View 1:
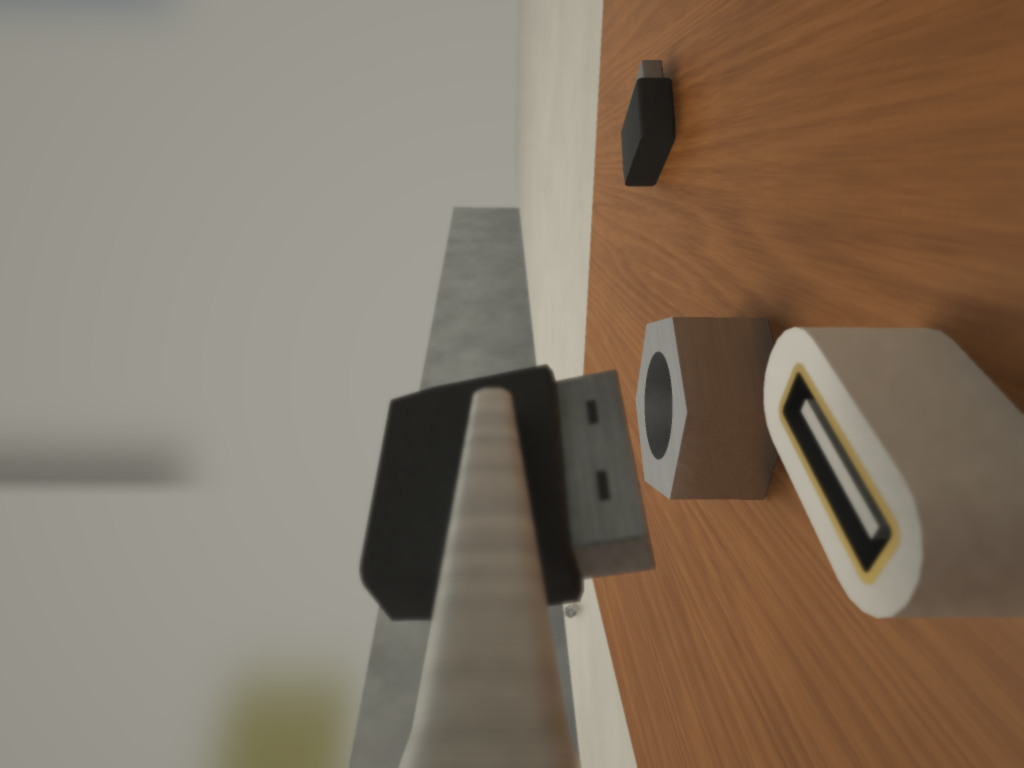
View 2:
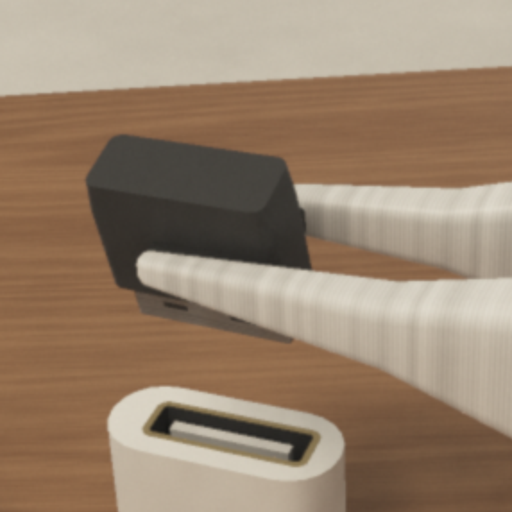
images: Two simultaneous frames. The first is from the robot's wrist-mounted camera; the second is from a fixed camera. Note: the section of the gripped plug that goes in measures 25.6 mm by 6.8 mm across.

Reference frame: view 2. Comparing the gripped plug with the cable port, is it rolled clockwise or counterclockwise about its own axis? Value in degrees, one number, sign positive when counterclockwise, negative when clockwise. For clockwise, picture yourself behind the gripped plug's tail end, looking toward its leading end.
-3
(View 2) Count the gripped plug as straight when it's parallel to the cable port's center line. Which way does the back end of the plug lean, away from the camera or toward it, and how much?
Toward the camera, 14 degrees.
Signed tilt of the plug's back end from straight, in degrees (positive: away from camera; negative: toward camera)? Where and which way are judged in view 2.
-14°
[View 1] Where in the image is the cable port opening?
(828,462)
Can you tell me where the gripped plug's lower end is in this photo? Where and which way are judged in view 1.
(634,459)
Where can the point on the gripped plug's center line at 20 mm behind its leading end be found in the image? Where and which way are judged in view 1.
(472,487)
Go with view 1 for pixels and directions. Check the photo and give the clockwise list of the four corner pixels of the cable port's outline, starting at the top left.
(798,369), (894,533), (866,576), (781,411)
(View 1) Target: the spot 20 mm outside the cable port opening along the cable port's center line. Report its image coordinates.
(661,461)
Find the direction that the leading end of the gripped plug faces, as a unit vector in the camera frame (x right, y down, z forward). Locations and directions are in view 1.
[0.97, -0.19, -0.17]
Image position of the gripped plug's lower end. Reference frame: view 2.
(222,313)
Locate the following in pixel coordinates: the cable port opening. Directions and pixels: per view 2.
(230,433)
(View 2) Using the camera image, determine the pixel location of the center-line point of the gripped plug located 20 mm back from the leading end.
(197,223)
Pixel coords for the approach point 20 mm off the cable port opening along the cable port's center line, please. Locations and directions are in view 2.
(223,331)
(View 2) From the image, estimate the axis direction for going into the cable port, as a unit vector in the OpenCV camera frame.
[0.10, 0.85, 0.52]
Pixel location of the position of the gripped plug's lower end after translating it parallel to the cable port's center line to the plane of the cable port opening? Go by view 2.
(230,432)
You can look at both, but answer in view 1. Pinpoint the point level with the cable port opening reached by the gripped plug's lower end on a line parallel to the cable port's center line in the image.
(829,460)
